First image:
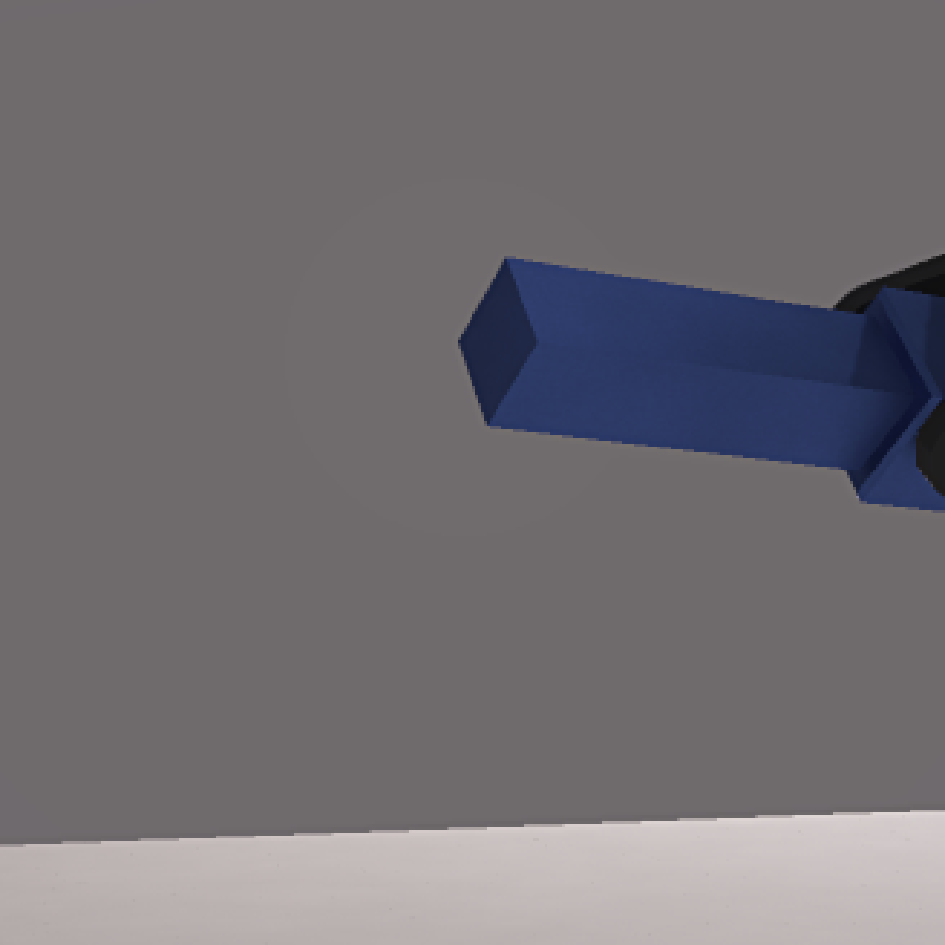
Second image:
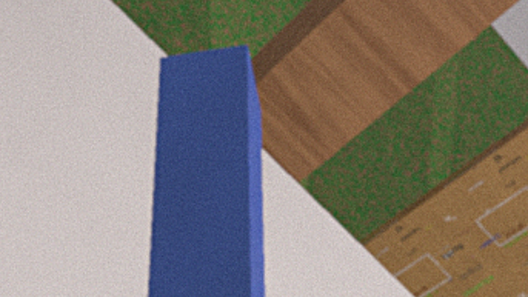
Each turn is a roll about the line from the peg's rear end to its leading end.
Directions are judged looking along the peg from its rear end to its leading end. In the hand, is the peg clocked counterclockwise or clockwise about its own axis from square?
counterclockwise
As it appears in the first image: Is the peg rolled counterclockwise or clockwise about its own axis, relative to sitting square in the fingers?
clockwise
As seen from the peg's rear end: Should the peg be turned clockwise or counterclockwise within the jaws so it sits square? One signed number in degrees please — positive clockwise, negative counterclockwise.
14
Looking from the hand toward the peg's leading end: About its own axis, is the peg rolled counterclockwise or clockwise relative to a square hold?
counterclockwise
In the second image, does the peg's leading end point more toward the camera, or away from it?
away
